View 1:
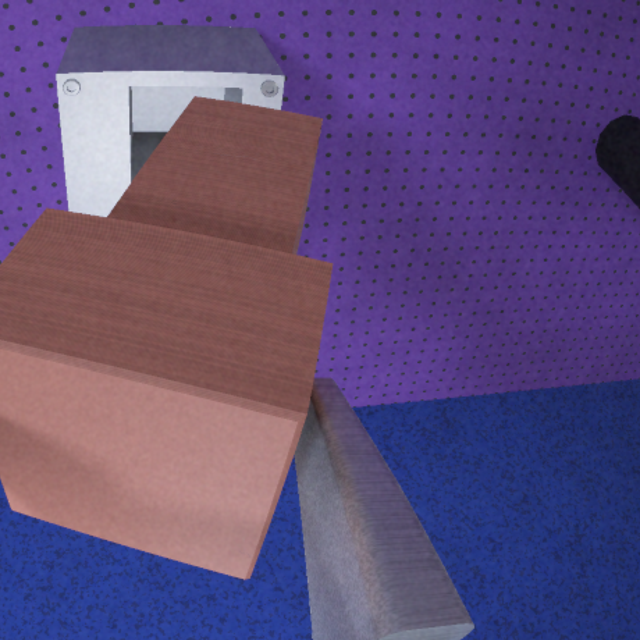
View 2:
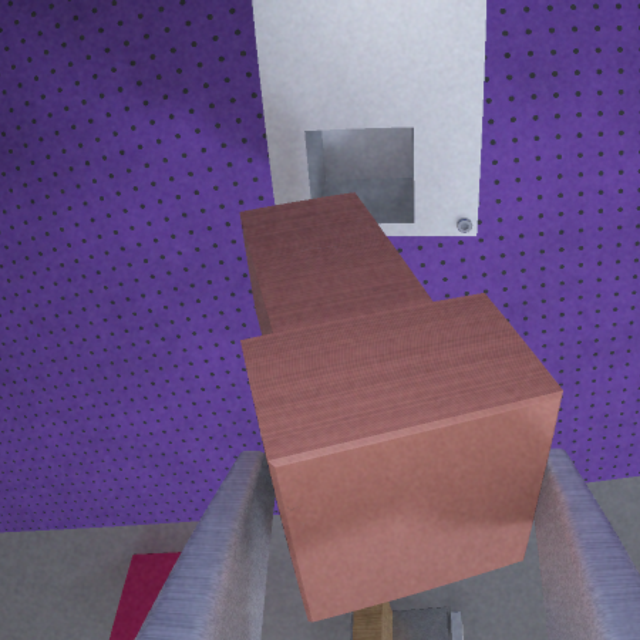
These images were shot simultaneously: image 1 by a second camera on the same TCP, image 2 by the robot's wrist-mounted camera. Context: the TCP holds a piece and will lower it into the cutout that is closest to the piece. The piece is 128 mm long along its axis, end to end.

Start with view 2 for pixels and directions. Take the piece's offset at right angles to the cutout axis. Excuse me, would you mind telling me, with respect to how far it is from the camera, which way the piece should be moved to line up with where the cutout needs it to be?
Nearer the camera

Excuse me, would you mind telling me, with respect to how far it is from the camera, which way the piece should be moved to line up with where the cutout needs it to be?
Nearer the camera

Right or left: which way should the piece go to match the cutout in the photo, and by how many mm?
Right, 16.3 mm

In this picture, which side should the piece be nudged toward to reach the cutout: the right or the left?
It should be nudged toward the right.

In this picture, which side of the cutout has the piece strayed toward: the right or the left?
It has strayed toward the left.

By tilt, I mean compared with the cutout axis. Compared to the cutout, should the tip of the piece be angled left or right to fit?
Right.

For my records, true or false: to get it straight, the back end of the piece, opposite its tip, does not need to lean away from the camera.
False
